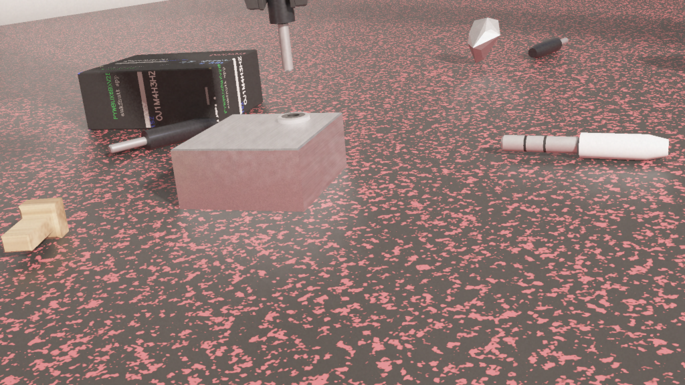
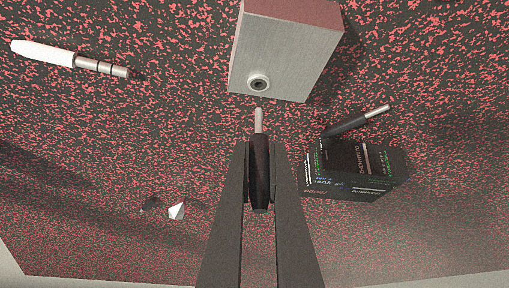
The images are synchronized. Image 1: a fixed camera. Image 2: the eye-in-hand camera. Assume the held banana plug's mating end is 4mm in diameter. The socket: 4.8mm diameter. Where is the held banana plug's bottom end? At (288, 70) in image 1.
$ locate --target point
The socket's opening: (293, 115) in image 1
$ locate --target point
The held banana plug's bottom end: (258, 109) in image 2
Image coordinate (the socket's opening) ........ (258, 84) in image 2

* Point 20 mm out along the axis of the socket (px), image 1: (287, 63)
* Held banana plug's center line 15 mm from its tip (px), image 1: (283, 30)
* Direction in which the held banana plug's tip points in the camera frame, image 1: [0.10, 0.94, 0.32]
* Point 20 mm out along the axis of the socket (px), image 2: (258, 113)
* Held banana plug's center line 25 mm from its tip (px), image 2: (259, 150)
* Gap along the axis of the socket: 17.3 mm
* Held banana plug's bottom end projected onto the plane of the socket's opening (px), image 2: (258, 83)
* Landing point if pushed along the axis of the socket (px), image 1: (293, 115)

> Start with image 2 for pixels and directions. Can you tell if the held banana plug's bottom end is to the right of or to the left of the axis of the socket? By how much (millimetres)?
0.0 mm

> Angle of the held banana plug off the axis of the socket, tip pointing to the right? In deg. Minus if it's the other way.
-1
